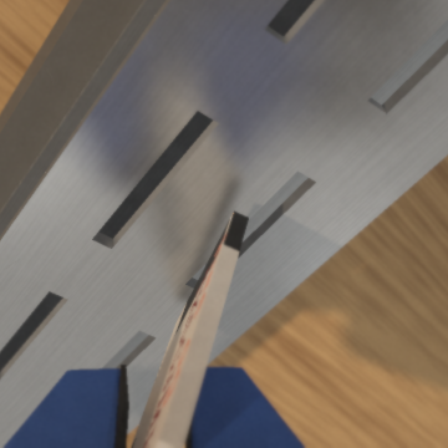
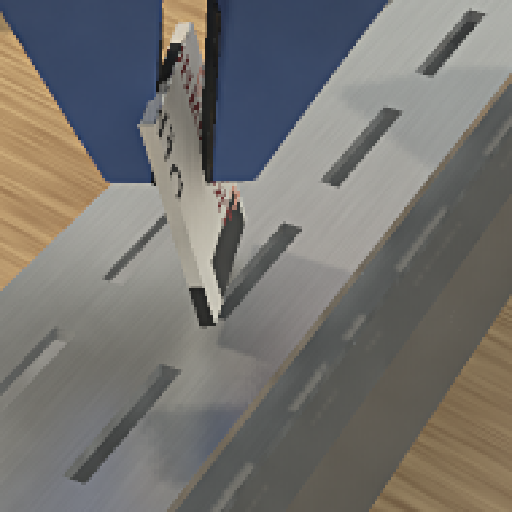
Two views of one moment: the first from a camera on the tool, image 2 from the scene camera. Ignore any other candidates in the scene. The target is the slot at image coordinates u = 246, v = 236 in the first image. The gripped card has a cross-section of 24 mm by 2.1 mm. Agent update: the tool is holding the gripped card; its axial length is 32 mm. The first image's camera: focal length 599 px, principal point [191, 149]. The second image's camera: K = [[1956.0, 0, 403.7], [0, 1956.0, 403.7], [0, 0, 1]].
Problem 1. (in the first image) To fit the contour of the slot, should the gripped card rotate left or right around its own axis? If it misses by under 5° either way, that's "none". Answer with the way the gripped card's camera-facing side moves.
right
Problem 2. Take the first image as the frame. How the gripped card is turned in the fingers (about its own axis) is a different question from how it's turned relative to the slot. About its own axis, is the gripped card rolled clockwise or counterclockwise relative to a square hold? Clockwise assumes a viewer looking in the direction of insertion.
clockwise
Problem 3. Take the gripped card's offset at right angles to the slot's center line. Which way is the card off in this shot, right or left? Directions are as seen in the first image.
It's off to the left.
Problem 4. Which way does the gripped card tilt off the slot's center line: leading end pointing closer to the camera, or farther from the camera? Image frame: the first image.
farther
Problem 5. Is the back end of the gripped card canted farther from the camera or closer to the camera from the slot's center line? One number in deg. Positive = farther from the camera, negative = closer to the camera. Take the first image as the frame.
-4
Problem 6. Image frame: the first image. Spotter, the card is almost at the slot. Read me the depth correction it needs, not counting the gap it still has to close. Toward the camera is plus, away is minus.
+3.7 mm
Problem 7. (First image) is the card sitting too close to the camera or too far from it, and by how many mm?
too far from the camera, 3.7 mm
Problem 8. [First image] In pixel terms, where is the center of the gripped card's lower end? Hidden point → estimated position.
[209, 273]
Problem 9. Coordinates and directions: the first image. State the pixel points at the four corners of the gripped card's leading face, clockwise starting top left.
[234, 209], [249, 216], [189, 328], [176, 322]
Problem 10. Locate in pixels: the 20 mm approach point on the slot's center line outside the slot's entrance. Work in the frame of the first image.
[262, 361]
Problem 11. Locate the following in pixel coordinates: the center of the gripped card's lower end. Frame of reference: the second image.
[224, 272]
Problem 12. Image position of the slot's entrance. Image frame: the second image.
[255, 269]
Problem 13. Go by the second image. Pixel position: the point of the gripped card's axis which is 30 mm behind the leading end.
[170, 84]
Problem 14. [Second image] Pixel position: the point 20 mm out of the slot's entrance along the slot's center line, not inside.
[263, 147]
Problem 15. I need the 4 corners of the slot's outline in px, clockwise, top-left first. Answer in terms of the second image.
[283, 222], [303, 228], [225, 320], [204, 313]
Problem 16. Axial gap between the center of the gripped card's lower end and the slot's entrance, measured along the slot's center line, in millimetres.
2.9 mm
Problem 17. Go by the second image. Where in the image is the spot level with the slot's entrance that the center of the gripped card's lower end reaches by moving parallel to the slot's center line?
[223, 289]
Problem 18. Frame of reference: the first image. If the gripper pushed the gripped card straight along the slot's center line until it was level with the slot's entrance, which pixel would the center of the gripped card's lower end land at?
[209, 258]
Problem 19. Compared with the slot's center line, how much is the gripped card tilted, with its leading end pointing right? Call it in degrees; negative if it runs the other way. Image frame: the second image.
16
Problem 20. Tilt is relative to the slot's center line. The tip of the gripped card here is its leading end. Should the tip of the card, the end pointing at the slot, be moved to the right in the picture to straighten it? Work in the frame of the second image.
No
